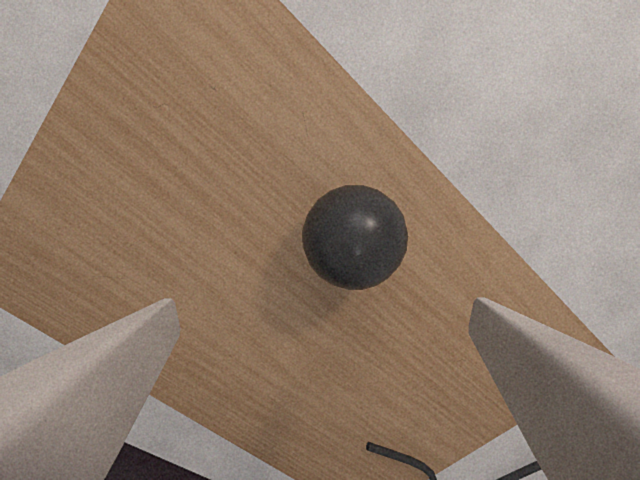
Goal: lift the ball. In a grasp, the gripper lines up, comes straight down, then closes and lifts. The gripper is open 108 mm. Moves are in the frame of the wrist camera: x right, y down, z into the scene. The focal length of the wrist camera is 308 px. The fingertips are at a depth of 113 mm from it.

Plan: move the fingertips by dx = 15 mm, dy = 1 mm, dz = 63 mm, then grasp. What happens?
It slips out as the fingers close.

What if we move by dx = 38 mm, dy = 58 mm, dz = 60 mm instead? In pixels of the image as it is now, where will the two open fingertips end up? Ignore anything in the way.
(293, 391) and (485, 391)

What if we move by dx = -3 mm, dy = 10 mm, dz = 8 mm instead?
(179, 335) and (454, 334)
